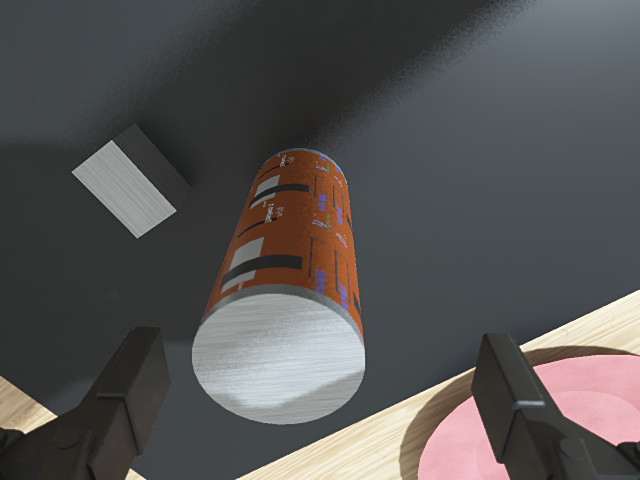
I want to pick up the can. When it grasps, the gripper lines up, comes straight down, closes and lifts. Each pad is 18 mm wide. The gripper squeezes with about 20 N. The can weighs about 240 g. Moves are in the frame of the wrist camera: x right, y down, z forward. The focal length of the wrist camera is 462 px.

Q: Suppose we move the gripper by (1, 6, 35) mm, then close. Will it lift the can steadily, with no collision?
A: Yes.

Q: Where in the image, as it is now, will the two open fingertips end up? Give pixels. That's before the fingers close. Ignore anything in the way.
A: (200, 347) and (444, 351)

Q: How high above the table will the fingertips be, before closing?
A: 115 mm
